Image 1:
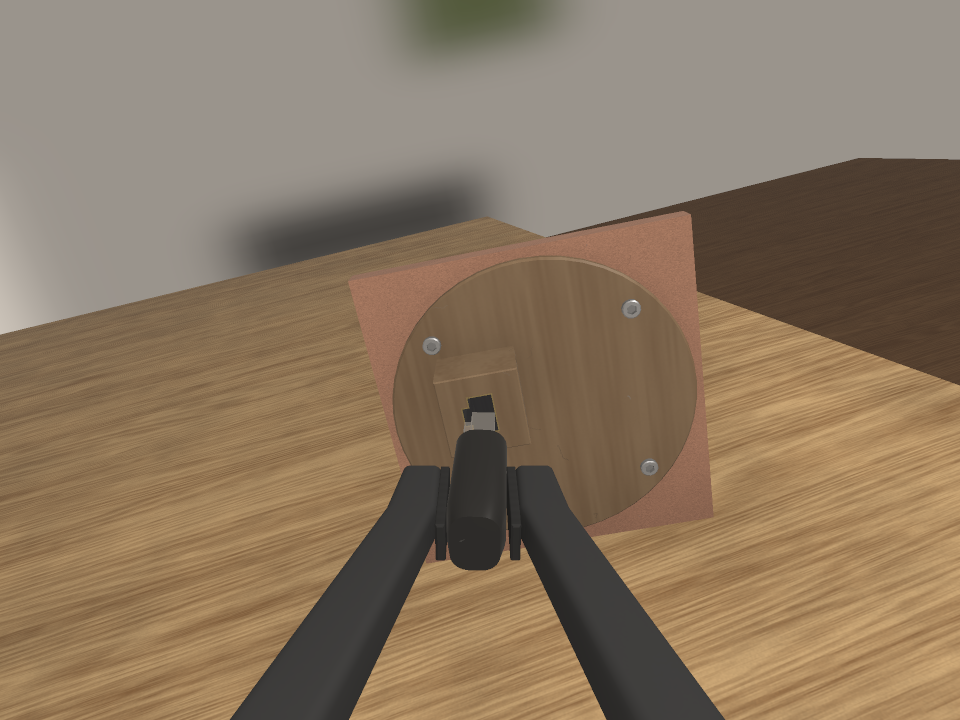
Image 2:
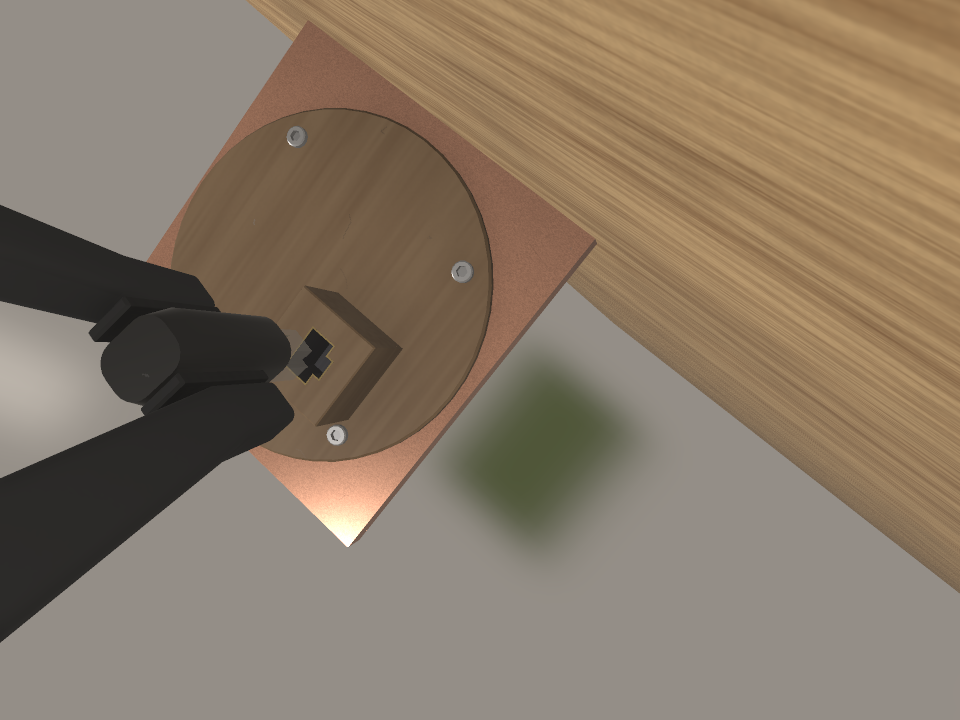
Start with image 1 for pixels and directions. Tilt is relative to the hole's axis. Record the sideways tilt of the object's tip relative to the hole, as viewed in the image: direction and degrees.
Right, 3°
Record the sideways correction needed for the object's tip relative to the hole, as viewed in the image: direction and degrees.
Left, 3°
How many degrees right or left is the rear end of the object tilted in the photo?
3° left.
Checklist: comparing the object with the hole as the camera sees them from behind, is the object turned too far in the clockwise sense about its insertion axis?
Yes
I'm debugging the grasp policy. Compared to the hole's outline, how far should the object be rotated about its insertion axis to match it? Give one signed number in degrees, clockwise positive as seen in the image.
-11°
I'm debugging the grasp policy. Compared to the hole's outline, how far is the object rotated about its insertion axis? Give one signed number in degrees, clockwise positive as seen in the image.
11°
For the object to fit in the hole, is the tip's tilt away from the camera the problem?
No
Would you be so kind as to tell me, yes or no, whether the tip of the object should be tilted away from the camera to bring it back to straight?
Yes
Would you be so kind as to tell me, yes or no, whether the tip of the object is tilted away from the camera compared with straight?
No
